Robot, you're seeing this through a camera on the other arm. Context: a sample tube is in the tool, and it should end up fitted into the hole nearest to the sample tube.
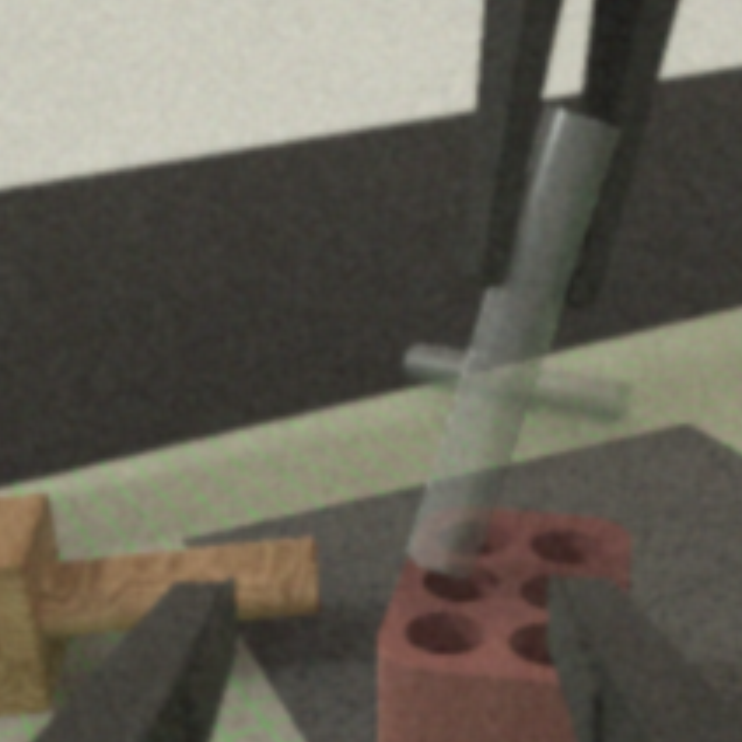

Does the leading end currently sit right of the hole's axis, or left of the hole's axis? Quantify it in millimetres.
Left, 5 mm

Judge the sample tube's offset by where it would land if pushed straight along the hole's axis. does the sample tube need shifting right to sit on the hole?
yes

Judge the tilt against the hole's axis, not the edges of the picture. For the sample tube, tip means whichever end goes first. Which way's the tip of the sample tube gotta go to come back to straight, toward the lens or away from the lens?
Away

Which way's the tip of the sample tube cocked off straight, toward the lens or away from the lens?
Toward

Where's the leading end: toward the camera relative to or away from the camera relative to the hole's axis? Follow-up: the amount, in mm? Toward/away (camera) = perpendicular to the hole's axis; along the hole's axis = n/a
Toward, 2 mm

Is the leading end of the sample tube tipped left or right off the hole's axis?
Left

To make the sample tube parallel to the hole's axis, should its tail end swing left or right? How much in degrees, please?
Left, 16.0°

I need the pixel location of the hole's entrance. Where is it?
x=460, y=582

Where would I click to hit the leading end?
x=439, y=564

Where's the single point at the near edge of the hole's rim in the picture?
x=460, y=602

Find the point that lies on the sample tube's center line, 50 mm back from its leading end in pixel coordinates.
x=502, y=369

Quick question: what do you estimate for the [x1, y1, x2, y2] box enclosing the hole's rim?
[422, 563, 500, 602]

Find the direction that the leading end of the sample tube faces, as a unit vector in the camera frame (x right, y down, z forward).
[-0.27, 0.93, 0.24]

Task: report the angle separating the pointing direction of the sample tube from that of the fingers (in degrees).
16.8°

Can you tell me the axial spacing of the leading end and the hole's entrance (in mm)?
6 mm

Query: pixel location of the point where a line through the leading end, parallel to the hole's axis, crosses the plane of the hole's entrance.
x=438, y=586

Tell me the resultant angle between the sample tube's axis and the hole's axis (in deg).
19.0°
